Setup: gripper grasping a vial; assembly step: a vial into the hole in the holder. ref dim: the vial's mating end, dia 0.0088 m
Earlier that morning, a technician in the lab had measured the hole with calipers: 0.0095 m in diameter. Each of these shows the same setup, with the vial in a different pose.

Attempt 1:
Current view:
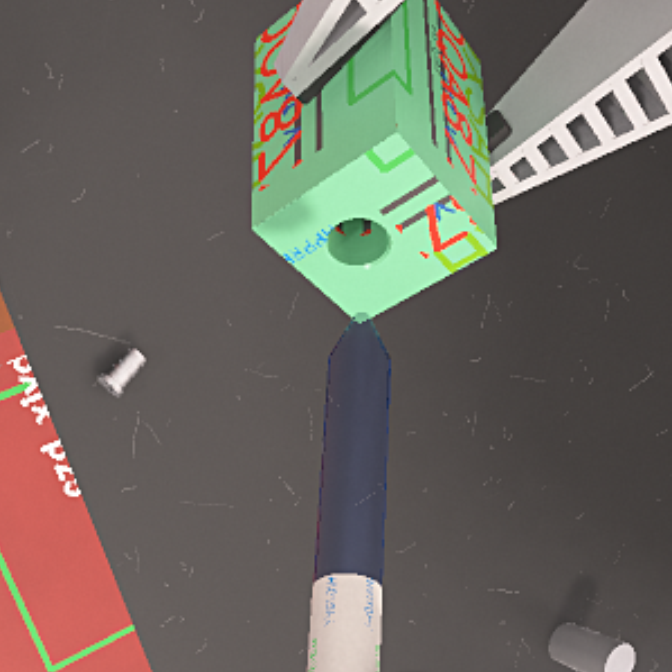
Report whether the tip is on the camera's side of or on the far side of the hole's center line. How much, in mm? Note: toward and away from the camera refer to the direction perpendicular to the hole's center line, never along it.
3.8 mm to the camera's side

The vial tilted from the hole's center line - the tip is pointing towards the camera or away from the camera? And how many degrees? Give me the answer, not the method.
0 deg
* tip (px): (361, 317)

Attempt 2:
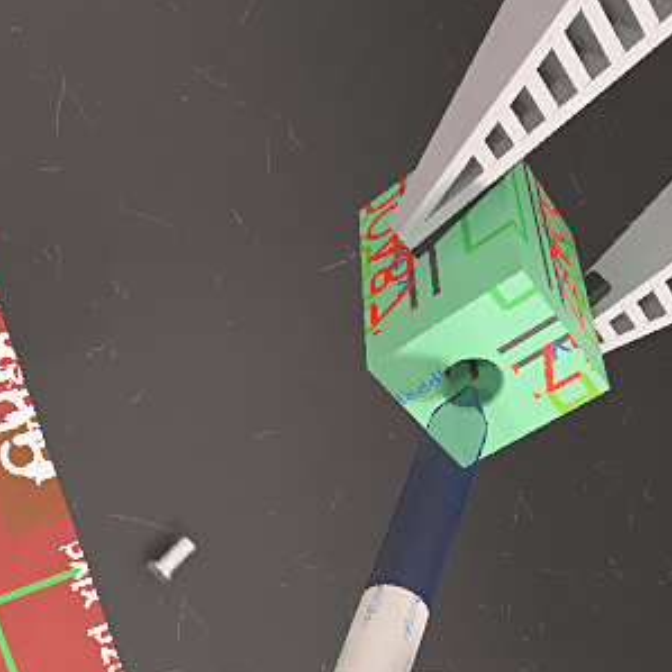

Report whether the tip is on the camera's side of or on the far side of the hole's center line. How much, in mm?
0.1 mm to the camera's side

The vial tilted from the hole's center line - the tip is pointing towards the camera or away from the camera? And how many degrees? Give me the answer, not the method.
4 deg away
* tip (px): (470, 391)

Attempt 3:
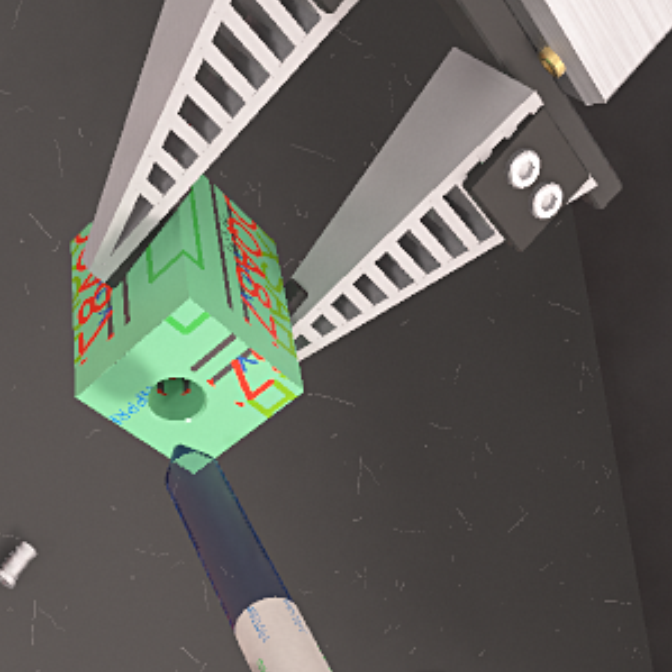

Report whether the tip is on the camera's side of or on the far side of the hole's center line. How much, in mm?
1.4 mm to the camera's side

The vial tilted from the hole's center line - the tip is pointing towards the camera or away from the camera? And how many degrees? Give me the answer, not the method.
13 deg away
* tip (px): (179, 450)

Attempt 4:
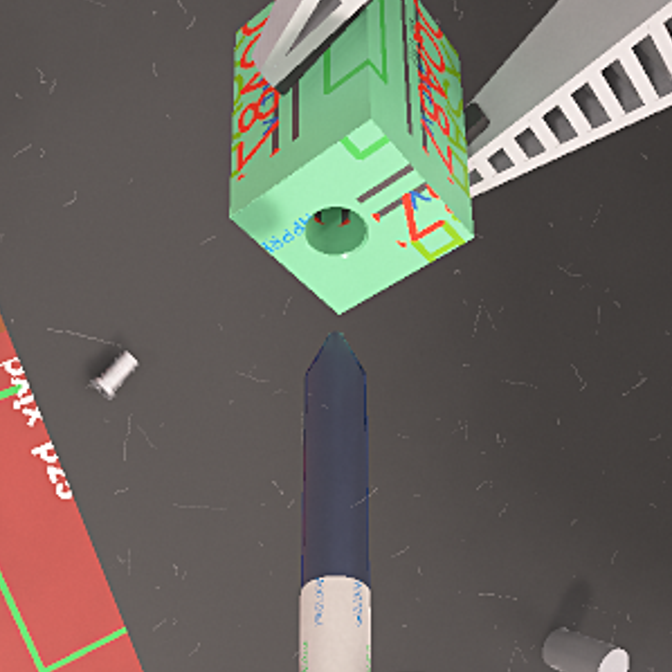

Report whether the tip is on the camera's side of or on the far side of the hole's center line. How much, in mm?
0.1 mm to the far side

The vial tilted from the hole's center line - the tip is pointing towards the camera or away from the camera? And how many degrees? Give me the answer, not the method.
3 deg away
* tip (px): (335, 336)

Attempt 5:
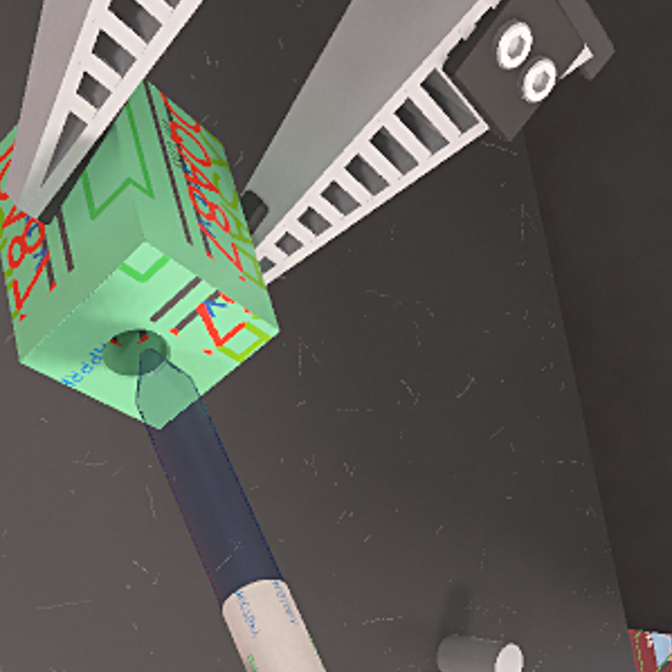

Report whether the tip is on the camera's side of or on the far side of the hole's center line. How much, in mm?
1.1 mm to the camera's side

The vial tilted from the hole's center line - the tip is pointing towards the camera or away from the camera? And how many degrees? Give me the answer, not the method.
1 deg away
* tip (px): (147, 353)

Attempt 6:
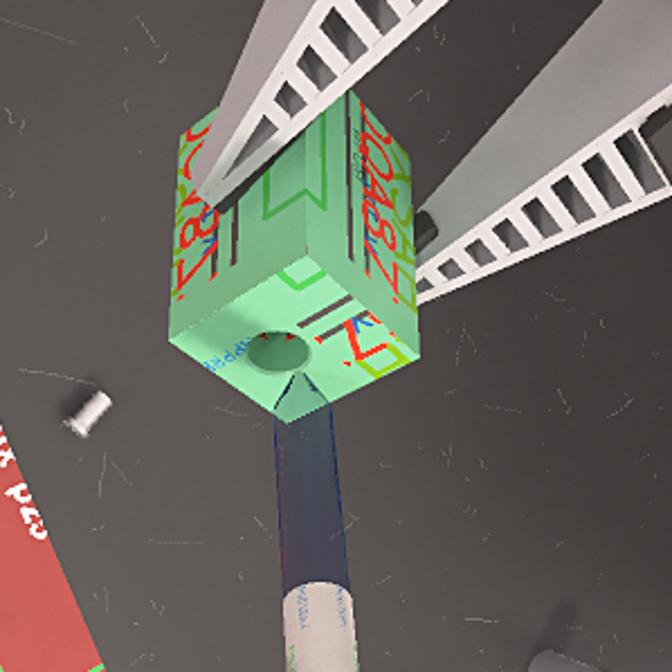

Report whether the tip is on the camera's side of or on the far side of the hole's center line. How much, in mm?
3.3 mm to the far side

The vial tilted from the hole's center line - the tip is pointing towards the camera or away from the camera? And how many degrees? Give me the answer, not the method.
12 deg away
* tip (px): (299, 377)

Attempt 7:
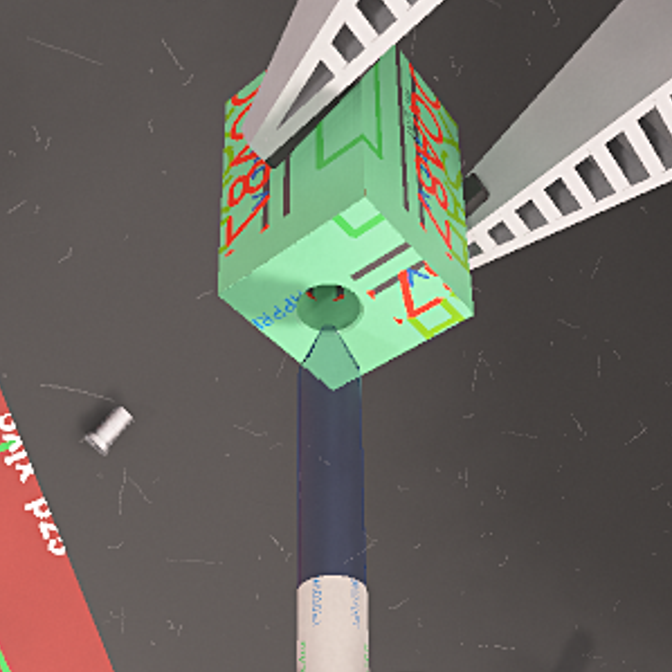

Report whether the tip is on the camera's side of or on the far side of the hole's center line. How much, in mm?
0.0 mm

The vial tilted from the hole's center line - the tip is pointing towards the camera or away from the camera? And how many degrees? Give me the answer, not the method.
0 deg
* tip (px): (328, 329)

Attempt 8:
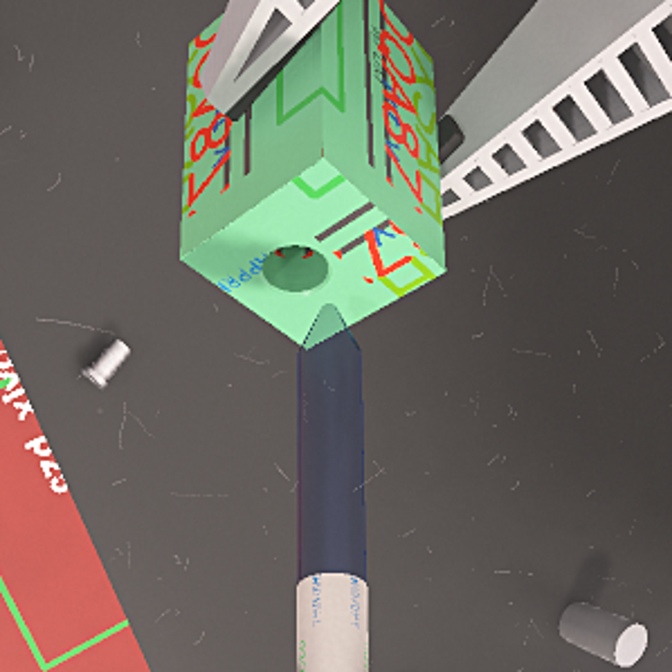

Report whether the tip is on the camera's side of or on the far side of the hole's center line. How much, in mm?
1.0 mm to the far side

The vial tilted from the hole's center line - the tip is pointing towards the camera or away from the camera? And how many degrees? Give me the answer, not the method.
1 deg away
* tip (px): (329, 308)
